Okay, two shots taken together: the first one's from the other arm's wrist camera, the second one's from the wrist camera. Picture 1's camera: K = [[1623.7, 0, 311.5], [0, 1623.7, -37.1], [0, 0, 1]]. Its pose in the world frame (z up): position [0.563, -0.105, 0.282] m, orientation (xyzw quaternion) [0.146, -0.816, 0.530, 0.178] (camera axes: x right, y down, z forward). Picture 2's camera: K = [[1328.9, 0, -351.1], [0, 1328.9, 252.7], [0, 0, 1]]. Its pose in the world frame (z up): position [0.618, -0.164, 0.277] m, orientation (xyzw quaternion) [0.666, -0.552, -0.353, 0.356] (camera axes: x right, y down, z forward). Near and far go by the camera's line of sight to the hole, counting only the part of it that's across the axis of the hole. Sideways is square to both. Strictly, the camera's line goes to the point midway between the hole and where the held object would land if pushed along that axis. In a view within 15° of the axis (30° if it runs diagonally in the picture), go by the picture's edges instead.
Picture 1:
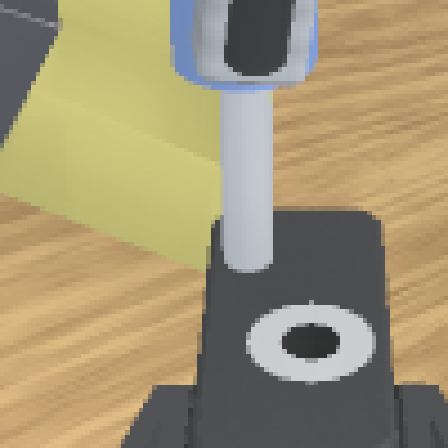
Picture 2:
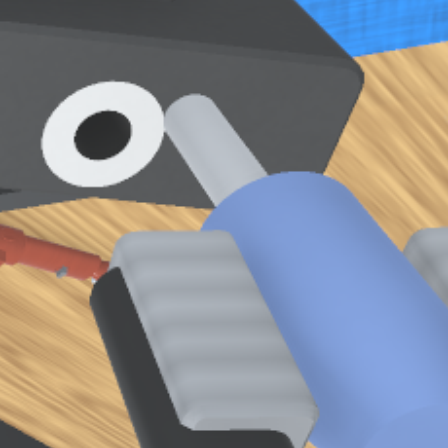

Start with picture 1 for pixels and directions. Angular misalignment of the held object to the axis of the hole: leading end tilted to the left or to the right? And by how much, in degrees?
0 deg
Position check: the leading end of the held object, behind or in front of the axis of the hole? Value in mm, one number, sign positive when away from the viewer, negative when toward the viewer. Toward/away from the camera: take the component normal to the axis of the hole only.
4.0
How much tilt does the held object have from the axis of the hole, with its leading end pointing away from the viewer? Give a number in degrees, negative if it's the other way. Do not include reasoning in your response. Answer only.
0
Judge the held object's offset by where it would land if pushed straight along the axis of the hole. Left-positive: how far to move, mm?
-4.8 mm
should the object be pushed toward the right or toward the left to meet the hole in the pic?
toward the right
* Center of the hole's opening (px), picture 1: (311, 341)
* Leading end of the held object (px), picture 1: (248, 262)
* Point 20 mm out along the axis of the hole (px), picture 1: (310, 113)
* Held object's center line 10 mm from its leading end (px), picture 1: (246, 151)
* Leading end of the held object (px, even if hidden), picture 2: (187, 114)
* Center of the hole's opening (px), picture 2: (102, 135)
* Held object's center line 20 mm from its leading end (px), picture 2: (288, 258)
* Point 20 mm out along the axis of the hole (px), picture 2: (182, 273)
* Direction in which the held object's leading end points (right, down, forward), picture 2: [0.01, -0.56, 0.83]
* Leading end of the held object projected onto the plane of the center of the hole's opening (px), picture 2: (168, 87)
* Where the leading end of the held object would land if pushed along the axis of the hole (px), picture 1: (249, 311)
